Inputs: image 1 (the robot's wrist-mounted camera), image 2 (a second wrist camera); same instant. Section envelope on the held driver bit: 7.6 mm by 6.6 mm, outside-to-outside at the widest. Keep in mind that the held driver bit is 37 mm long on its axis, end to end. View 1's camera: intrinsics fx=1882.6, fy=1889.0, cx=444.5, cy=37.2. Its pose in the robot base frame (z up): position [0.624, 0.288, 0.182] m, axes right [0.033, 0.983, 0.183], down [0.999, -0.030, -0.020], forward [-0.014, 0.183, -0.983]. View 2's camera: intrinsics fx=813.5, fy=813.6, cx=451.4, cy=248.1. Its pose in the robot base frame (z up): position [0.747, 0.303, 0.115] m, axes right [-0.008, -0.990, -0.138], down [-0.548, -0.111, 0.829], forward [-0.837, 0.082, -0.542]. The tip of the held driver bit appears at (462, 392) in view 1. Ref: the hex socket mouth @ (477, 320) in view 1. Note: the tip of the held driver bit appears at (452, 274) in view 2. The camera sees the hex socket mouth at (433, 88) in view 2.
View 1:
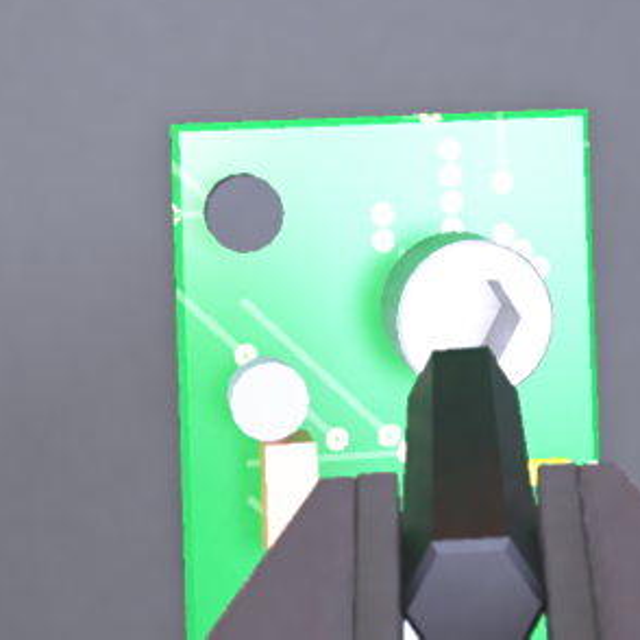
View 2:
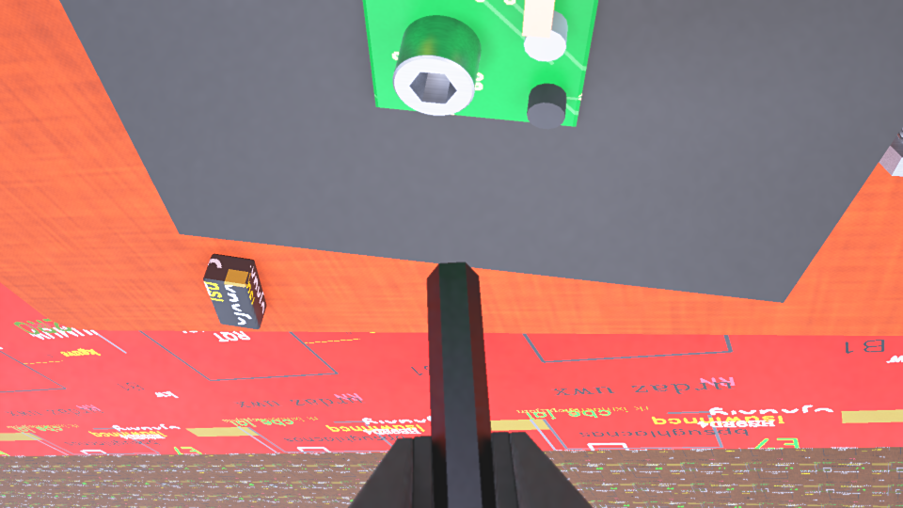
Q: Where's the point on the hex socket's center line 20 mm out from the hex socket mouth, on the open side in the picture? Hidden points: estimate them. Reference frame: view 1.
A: (528, 353)
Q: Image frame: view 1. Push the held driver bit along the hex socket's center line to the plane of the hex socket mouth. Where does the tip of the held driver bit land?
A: (383, 324)
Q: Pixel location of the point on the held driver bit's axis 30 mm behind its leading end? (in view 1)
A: (471, 557)
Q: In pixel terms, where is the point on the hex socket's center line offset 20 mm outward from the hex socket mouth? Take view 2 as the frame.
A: (413, 180)
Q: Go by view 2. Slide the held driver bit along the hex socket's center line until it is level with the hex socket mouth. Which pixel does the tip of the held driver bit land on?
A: (481, 93)
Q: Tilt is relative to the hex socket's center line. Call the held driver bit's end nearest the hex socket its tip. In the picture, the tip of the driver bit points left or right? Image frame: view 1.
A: right
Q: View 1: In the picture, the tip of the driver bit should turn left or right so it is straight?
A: left
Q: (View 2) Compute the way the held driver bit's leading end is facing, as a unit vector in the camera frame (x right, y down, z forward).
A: [-0.04, -0.77, 0.64]
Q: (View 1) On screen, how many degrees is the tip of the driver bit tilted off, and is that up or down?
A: 7°, up
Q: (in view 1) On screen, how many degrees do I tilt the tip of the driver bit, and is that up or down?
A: 7°, down
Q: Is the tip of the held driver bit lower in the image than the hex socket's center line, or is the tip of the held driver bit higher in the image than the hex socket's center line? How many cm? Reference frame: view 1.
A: Lower, 0.01 cm
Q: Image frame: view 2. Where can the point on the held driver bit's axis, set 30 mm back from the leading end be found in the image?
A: (463, 468)
